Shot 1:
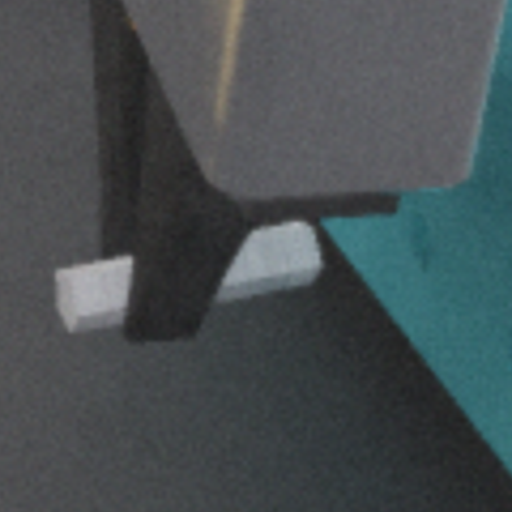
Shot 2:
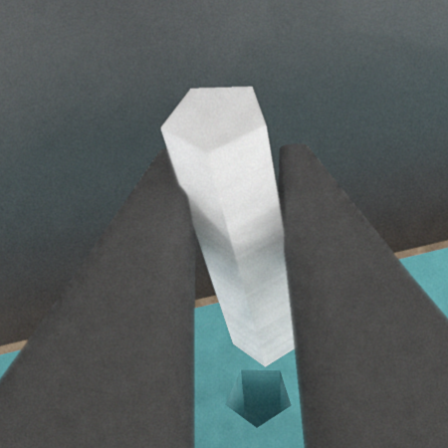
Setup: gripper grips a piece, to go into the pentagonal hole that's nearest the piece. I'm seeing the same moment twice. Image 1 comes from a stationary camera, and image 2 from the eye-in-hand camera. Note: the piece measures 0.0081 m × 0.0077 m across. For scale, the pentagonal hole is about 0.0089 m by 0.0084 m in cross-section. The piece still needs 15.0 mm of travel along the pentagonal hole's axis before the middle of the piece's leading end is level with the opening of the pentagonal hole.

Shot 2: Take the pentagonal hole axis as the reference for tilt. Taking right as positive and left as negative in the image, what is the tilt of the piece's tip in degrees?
6°
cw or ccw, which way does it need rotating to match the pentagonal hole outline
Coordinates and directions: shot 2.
ccw
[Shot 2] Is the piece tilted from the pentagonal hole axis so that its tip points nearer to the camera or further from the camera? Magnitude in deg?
1 degree further
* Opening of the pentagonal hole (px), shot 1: [421, 240]
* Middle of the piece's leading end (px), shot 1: [308, 250]
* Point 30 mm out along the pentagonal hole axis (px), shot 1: [200, 273]
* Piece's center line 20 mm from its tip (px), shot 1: [164, 280]
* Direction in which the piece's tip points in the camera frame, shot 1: [0.88, -0.17, 0.43]
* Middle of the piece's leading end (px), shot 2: [268, 333]
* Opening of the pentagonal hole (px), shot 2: [258, 395]
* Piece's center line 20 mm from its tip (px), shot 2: [242, 224]
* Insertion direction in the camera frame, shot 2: [-0.04, 0.67, 0.74]
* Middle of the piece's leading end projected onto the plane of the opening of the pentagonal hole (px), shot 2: [270, 393]
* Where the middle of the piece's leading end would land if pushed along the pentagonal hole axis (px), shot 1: [417, 234]
